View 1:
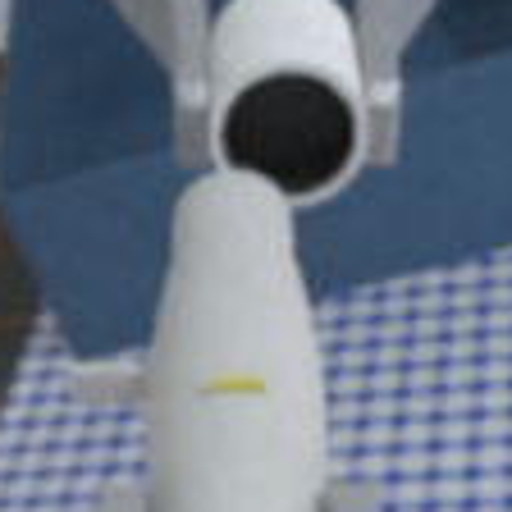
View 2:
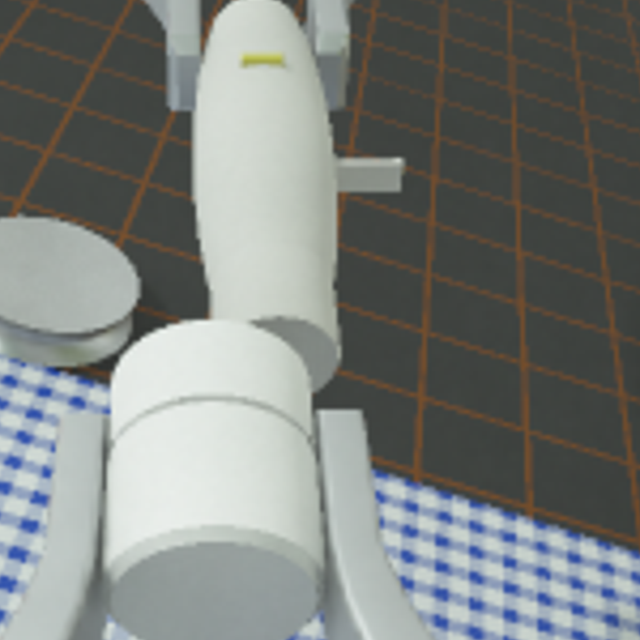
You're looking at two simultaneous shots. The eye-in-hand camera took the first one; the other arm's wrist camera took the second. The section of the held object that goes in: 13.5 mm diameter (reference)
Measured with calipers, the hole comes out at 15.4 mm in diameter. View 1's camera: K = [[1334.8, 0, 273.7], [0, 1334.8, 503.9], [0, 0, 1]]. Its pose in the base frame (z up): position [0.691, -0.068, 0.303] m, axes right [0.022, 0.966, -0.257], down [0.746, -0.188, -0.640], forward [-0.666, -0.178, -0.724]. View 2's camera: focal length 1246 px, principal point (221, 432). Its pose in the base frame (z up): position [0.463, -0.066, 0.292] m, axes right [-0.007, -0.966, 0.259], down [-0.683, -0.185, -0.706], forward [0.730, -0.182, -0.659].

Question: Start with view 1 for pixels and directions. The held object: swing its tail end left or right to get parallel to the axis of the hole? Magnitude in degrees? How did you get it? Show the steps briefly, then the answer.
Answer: Tip at (232, 219)
30 mm back along its center line: (235, 375)
If it were straight, that would be at (235, 375)
The difference has a component of 0.0 px left
At about 9.99 px/mm, that's 0.0 / 9.99 = 0.0 mm
Its tail end leans asin(0.0 / 30) = 0° that way
Final answer: 0°
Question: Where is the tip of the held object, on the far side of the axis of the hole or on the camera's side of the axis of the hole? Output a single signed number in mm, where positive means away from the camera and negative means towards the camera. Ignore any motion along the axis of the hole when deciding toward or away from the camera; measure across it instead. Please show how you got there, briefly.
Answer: View 1: tip at (232, 219), hole at (289, 136)
View 2: tip at (276, 361), hole at (210, 391)
Let g be the gap along the axis, d the offset away from view 1's camera, and s the offset to the right in view 1
s ≈ -7.1 mm
In view 1 it looks 8.7 mm out along the axis: 0.46 g + 0.89 d + 0.04 s = 8.7
In view 2 it looks 3.1 mm out along the axis: 0.73 g - 0.68 d + 0.03 s = 3.1
Solving: g = 9.4 mm, d = 5.2 mm
Final answer: 5.2
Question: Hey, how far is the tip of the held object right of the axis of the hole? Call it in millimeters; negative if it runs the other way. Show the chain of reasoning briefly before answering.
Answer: Tip at (232, 219), hole at (289, 136)
Gap along the axis ≈ 9.5 mm
Pushed straight in, it lands at (231, 179)
Its miss has a component of 59.3 px left
Scale that way ≈ 8.3 px/mm
Offset = 59.3 / 8.3 = 7.1 mm
Final answer: -7.1
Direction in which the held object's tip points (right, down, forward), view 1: [-0.03, -0.68, 0.74]
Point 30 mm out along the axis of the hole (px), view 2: (207, 195)
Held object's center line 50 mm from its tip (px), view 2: (258, 88)
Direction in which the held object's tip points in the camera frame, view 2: [0.02, 0.75, -0.66]
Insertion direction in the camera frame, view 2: [0.02, 0.75, -0.66]
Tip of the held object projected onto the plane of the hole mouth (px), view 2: (281, 429)
